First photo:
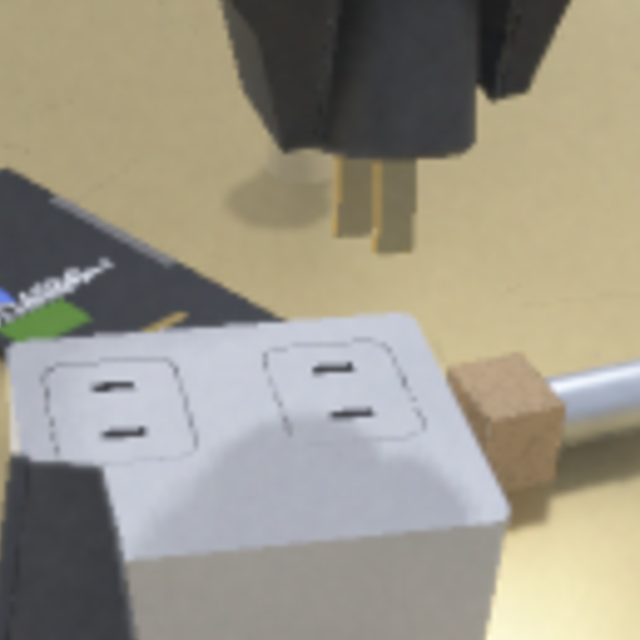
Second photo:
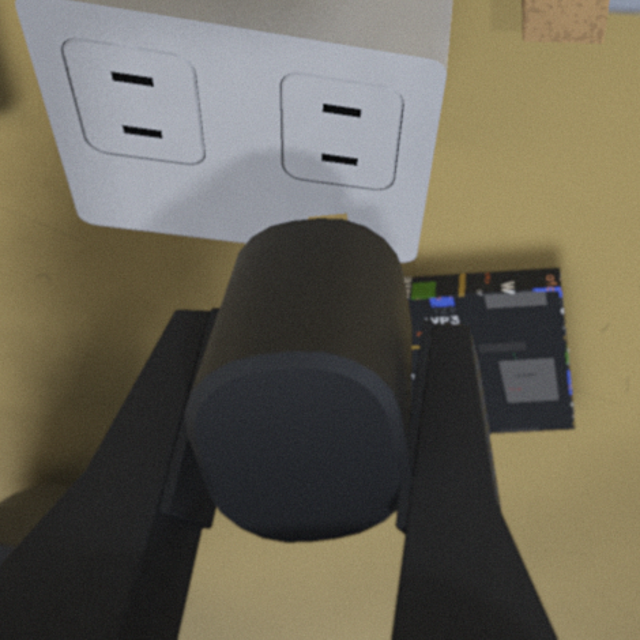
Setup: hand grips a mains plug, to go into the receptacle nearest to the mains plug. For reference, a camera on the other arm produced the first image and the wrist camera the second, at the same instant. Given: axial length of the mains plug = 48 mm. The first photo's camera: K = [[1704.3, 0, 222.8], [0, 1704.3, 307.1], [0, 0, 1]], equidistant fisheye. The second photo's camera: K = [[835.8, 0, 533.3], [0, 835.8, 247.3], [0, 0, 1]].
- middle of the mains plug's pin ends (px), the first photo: (372, 245)
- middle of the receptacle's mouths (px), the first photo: (342, 390)
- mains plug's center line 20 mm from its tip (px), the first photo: (376, 115)
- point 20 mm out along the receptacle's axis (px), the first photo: (351, 286)
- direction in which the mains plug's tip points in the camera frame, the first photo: [-0.01, 0.97, 0.25]
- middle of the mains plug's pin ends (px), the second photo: (335, 249)
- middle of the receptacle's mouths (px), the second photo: (340, 135)
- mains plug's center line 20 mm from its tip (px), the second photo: (324, 321)
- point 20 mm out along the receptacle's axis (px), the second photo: (325, 213)
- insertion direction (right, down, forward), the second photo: [-0.01, -0.77, 0.64]
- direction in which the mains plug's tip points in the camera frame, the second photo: [-0.12, -0.53, 0.84]
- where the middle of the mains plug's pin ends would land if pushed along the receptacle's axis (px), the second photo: (355, 139)
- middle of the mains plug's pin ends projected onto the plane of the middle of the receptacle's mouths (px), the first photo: (359, 390)
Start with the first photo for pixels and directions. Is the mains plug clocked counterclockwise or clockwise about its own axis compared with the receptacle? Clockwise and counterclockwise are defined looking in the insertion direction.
counterclockwise
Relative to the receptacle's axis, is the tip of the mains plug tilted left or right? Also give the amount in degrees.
3.2 deg right
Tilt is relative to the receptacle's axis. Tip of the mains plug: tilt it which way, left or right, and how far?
3.2° to the left
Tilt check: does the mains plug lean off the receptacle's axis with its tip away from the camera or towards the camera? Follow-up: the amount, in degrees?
18.4 deg towards
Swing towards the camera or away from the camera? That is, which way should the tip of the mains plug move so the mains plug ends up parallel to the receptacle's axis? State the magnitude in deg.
18.4 deg away
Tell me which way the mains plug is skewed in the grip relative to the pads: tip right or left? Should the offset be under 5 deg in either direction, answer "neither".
left
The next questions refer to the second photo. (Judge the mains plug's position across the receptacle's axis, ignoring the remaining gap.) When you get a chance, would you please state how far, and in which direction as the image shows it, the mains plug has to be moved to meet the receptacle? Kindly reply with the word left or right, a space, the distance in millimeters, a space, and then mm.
left 2.8 mm
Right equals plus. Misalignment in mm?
2.8 mm
